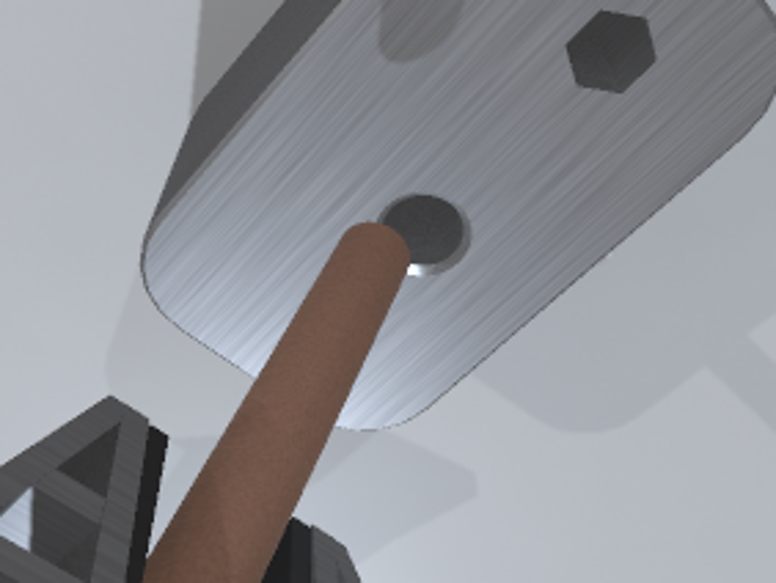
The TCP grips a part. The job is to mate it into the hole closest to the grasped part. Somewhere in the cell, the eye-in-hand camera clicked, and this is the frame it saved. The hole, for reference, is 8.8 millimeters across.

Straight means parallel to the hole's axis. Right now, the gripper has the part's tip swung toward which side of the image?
Right
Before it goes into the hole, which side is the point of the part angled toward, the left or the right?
It's angled toward the right.
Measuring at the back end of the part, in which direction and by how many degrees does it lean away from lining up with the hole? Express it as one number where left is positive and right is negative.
+14°
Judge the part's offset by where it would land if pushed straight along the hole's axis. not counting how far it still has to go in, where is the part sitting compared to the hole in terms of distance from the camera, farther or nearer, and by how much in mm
nearer, 3 mm
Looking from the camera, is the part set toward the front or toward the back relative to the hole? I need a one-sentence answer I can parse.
It is set toward the front.
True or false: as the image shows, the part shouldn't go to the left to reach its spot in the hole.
True
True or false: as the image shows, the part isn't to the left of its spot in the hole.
False
